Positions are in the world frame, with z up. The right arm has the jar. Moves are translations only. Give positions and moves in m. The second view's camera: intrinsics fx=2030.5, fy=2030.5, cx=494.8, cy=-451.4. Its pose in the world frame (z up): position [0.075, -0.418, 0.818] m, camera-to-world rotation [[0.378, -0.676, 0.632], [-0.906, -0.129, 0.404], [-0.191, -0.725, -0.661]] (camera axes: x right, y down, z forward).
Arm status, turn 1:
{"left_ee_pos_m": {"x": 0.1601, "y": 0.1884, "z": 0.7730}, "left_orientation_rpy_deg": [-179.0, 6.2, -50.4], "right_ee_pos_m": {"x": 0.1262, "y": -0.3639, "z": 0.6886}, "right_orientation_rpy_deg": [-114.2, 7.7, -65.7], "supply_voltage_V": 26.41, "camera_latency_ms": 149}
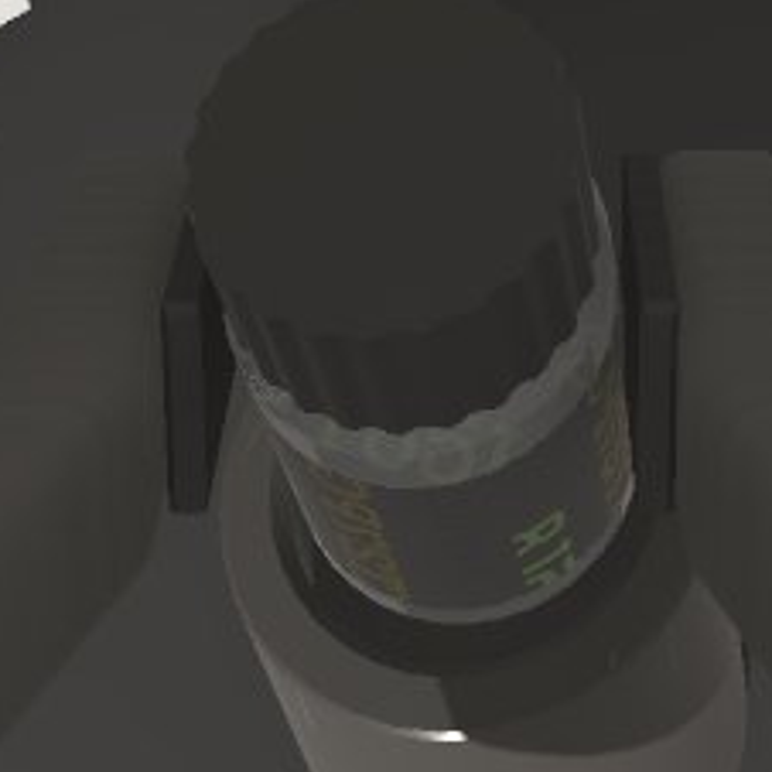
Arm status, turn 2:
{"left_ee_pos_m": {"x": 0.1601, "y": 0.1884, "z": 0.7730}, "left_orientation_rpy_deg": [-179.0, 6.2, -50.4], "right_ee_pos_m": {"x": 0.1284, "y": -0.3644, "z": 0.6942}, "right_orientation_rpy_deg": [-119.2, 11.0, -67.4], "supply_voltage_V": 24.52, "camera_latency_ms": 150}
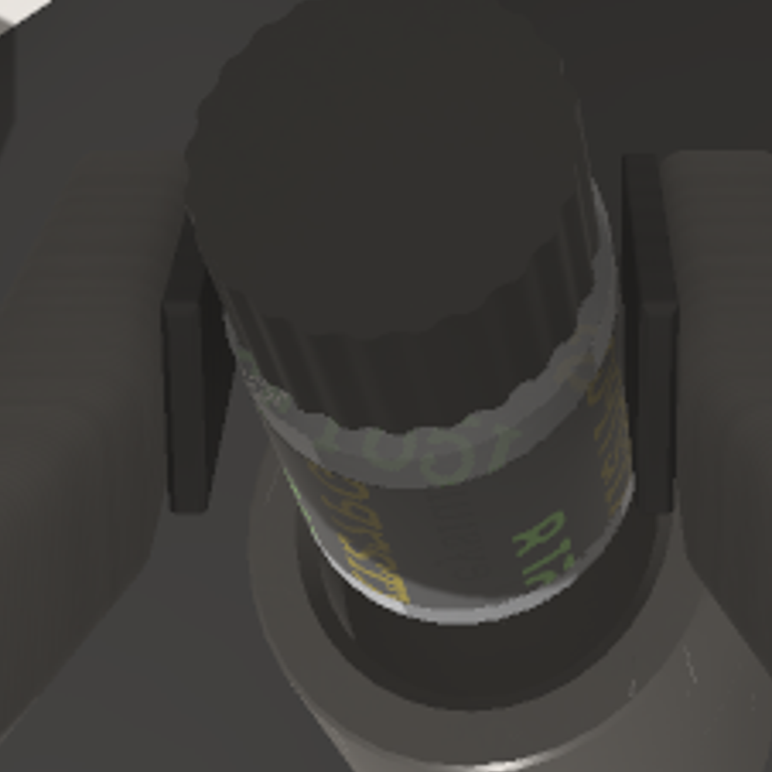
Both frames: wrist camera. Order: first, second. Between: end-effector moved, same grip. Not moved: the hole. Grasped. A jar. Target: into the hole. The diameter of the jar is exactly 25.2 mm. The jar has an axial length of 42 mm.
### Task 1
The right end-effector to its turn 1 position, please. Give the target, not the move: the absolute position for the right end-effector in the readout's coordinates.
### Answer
{"x": 0.1262, "y": -0.3639, "z": 0.6886}
